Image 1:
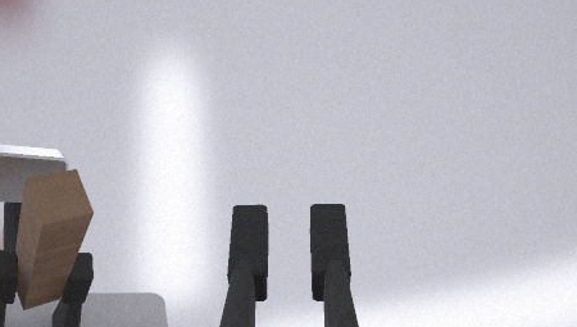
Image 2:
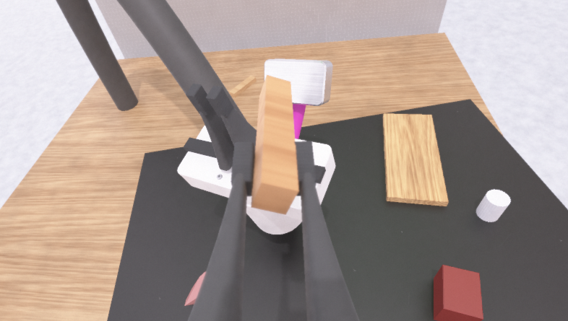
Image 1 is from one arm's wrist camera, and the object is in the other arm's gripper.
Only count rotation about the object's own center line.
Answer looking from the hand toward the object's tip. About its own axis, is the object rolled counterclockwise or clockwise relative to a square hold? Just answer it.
Clockwise

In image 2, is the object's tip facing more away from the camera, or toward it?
Away

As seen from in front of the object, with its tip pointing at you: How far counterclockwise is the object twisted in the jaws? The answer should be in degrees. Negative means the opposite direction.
19

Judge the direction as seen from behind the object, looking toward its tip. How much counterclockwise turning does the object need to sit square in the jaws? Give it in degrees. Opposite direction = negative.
19

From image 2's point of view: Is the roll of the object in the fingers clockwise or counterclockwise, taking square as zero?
Clockwise
